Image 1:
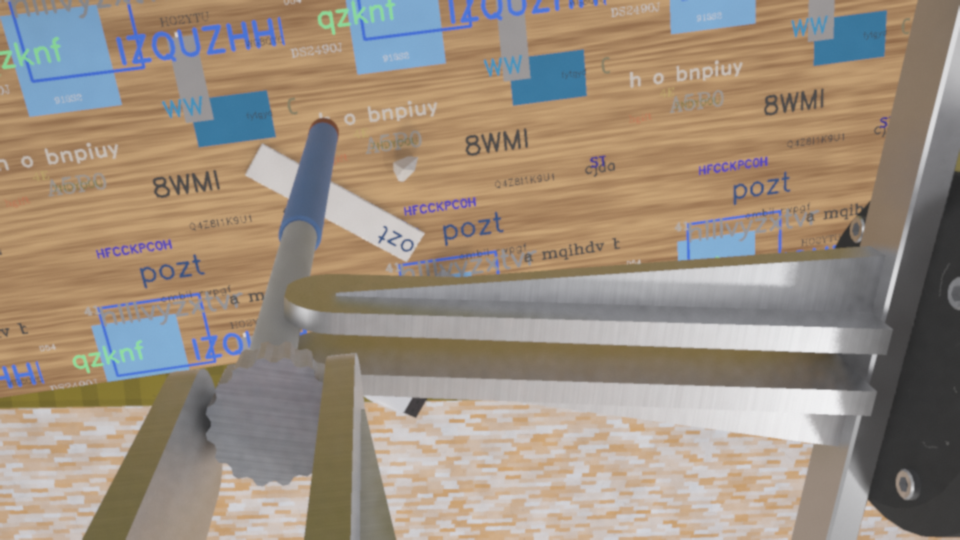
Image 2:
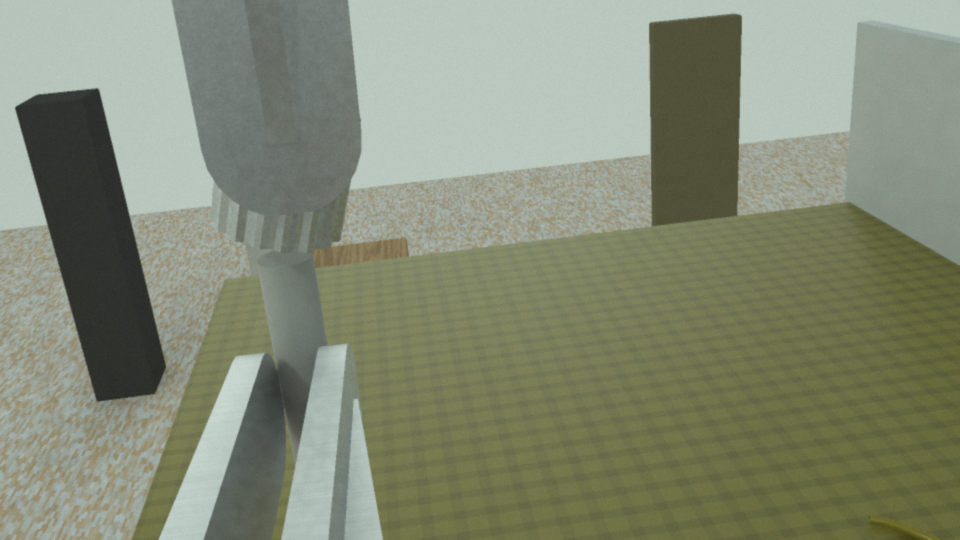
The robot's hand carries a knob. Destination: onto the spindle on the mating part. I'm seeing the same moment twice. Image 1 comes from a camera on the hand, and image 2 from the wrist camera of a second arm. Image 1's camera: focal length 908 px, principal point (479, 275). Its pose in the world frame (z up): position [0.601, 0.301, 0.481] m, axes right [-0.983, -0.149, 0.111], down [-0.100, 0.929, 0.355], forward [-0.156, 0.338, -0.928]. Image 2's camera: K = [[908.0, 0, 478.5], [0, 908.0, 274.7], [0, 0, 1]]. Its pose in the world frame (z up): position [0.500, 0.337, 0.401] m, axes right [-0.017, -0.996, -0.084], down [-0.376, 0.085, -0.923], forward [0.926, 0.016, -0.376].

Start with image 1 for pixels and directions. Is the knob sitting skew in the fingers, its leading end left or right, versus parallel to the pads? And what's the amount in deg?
6.1° left
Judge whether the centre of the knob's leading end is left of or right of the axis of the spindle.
Right
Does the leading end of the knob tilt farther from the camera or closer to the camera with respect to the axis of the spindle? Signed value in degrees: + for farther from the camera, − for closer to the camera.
+17.6
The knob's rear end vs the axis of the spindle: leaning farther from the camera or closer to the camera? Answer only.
Closer
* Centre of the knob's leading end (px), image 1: (276, 398)
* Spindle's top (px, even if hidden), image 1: (265, 381)
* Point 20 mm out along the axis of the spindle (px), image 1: (248, 457)
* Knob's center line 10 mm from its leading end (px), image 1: (274, 413)
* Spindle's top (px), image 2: (284, 257)
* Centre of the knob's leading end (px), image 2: (277, 225)
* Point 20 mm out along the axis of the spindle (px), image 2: (257, 101)
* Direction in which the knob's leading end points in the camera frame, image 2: [-0.22, 0.89, 0.40]
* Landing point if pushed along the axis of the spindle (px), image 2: (283, 262)
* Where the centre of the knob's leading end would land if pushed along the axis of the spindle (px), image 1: (279, 381)
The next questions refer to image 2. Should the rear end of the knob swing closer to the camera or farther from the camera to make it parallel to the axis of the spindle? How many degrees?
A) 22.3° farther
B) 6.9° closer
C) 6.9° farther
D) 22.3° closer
C
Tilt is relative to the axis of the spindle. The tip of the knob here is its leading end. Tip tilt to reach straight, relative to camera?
6.9° toward the camera.
